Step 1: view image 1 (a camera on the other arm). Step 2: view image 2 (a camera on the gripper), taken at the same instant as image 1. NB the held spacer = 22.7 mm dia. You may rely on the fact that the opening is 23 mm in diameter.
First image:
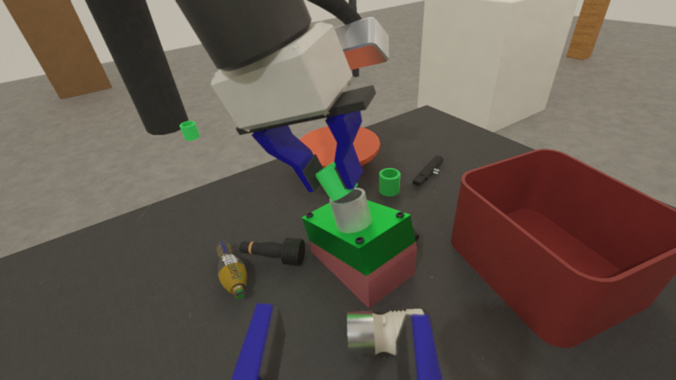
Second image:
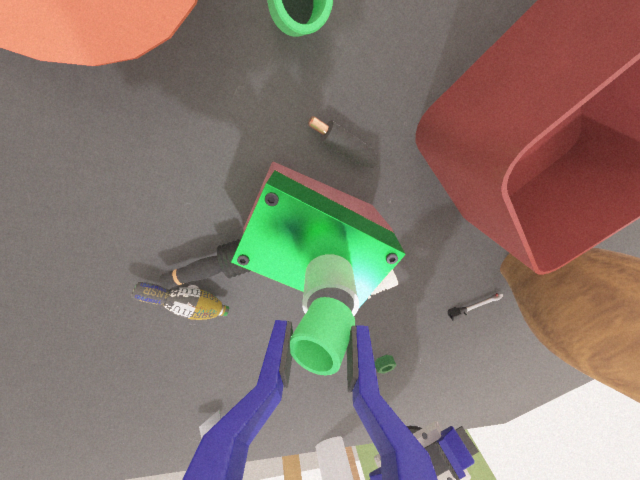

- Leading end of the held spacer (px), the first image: [344, 192]
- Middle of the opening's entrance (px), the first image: [347, 196]
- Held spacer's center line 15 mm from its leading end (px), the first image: [333, 175]
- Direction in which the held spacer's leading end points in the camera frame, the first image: [0.54, 0.83, 0.16]
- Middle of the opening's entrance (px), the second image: [330, 305]
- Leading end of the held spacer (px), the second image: [331, 316]
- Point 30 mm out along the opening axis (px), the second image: [333, 364]
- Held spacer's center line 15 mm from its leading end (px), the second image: [319, 341]
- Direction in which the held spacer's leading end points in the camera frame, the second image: [0.38, -0.44, 0.82]
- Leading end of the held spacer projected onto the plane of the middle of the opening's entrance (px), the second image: [331, 309]
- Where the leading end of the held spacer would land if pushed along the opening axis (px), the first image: [346, 197]

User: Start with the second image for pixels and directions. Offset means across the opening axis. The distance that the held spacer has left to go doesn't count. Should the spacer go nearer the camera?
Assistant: Yes

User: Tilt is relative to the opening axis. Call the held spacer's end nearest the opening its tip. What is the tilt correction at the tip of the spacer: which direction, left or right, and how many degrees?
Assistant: Left, 22°

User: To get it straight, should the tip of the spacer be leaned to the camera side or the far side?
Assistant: Lean it 3° to the camera side.

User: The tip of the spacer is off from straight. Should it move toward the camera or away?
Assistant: toward

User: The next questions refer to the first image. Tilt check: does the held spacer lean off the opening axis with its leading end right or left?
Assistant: Right

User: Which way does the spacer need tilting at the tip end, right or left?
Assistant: Left
